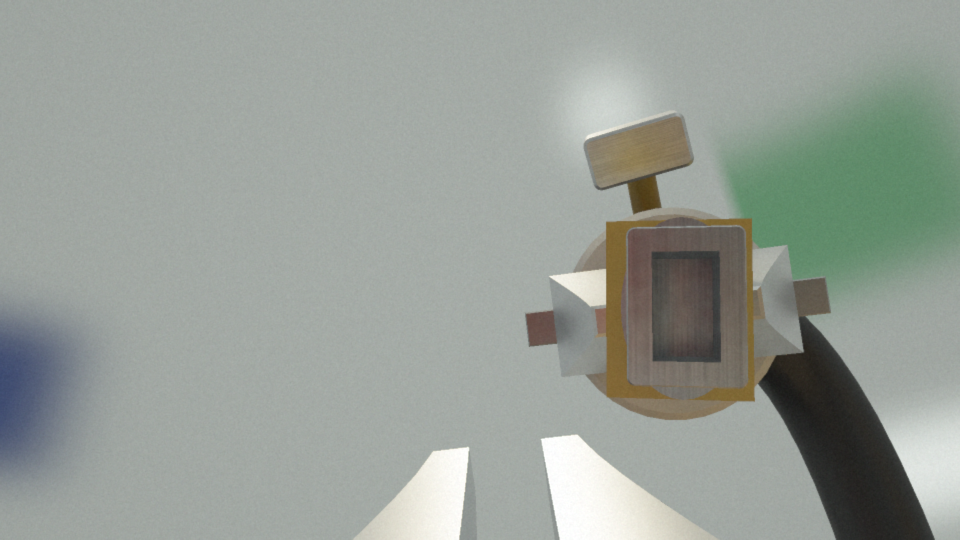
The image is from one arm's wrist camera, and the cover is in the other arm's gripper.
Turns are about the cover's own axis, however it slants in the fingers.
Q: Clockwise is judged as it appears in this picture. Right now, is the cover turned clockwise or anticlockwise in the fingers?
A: clockwise
